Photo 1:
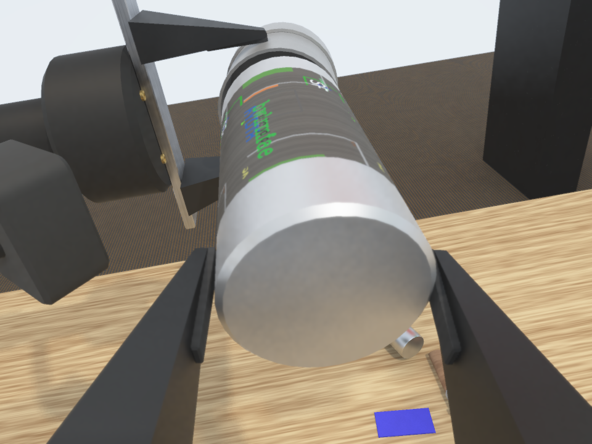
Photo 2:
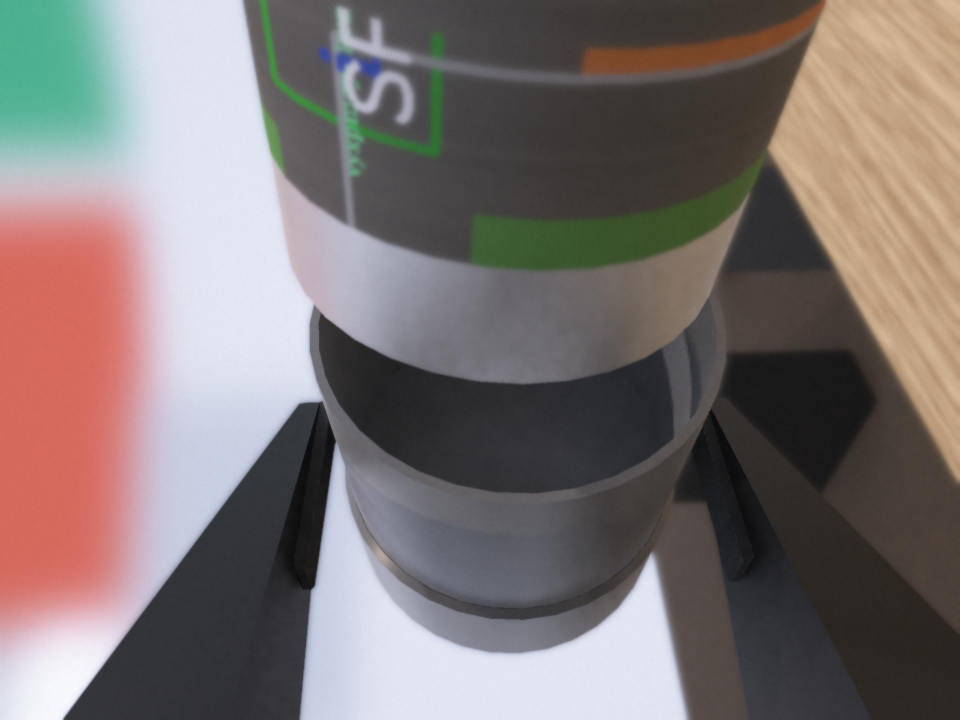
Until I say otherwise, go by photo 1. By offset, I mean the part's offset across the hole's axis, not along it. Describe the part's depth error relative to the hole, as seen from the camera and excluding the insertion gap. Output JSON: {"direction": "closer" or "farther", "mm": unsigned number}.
{"direction": "closer", "mm": 3}
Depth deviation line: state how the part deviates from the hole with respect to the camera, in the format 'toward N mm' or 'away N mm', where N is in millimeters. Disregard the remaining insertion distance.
toward 3 mm
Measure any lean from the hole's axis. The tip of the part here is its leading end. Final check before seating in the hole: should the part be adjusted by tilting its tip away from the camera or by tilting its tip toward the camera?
It should be adjusted by tilting its tip 3° away from the camera.
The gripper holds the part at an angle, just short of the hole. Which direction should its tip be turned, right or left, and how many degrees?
Right, 7 degrees
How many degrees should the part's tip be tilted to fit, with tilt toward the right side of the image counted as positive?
7°
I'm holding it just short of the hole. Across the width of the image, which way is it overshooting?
To the right.
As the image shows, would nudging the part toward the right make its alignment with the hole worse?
Yes
